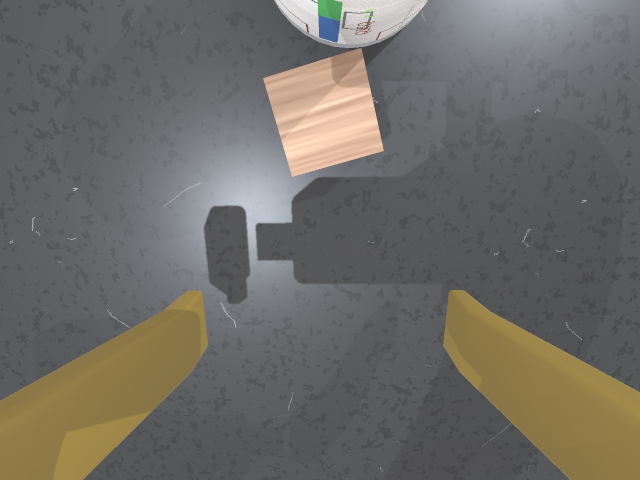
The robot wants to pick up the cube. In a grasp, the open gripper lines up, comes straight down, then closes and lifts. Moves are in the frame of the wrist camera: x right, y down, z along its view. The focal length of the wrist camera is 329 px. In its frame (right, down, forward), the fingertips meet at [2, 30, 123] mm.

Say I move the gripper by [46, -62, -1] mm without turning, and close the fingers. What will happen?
A finger hits the cube on the way in.

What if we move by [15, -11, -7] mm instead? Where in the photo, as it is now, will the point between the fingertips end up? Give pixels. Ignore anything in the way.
[367, 293]

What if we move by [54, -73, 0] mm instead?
[468, 123]

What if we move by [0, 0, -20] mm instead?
[325, 334]

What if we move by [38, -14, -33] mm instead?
[466, 299]
